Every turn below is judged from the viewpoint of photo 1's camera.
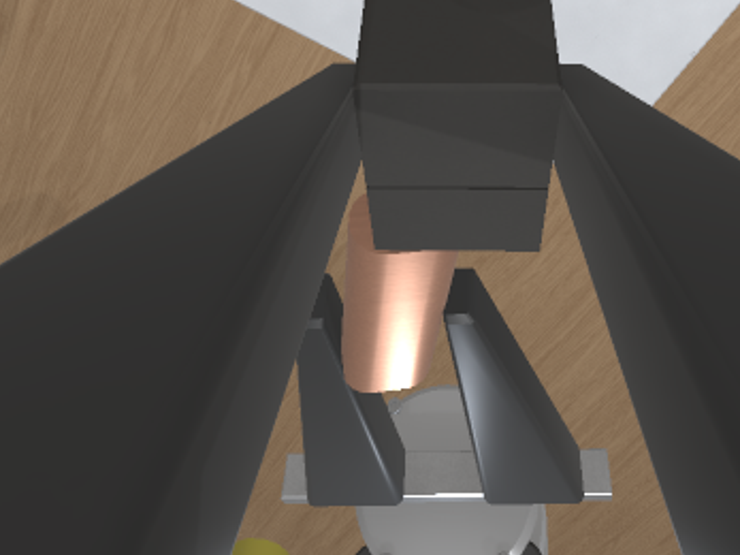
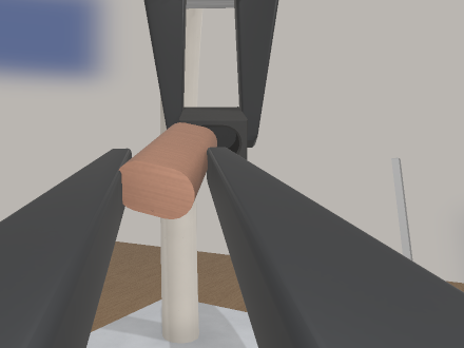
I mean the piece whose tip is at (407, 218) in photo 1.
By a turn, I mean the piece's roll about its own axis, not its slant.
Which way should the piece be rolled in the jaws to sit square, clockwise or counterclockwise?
clockwise
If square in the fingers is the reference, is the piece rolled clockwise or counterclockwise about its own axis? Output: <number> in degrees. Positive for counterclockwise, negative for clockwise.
10.8
